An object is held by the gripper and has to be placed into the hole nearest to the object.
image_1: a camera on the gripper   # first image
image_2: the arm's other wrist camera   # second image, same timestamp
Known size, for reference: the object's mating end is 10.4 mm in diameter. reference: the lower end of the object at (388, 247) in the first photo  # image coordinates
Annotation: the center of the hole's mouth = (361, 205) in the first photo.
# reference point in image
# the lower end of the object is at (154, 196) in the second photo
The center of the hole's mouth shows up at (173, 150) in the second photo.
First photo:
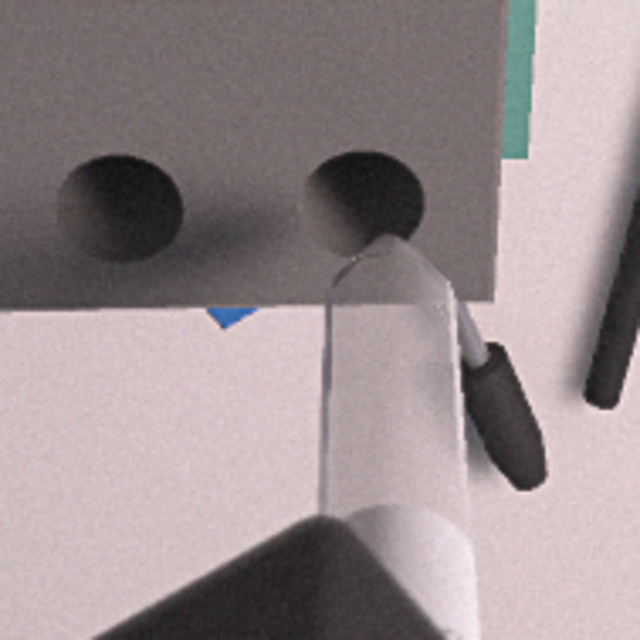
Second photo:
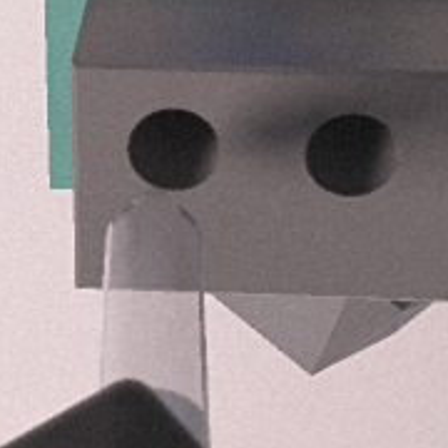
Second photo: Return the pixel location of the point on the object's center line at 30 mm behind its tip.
(152, 357)
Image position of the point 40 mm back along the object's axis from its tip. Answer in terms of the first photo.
(393, 555)
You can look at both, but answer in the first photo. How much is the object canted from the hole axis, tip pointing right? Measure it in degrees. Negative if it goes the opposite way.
3
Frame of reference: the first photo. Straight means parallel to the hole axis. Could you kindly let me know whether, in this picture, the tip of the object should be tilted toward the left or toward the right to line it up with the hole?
The tip should be tilted toward the left.
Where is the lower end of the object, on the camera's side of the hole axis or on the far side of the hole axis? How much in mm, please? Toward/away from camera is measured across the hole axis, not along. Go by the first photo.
camera's side, 1.2 mm
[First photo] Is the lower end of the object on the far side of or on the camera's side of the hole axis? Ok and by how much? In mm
camera's side, 1.2 mm
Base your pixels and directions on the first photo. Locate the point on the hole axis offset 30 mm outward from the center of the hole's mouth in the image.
(381, 412)
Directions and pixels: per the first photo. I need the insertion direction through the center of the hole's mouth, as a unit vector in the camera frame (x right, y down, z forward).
[-0.04, -0.50, 0.86]
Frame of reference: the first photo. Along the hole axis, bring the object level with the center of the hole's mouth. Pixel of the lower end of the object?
(382, 191)
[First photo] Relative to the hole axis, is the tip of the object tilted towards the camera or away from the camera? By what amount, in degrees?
away, 2 degrees
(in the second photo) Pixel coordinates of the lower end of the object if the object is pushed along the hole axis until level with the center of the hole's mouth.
(158, 159)
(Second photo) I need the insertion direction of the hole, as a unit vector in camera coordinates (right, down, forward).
[0.06, -0.45, 0.89]
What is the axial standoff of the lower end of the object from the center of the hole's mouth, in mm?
9.1 mm
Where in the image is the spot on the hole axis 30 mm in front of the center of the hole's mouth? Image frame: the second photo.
(160, 286)
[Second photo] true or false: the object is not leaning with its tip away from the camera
true
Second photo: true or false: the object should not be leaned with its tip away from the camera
false
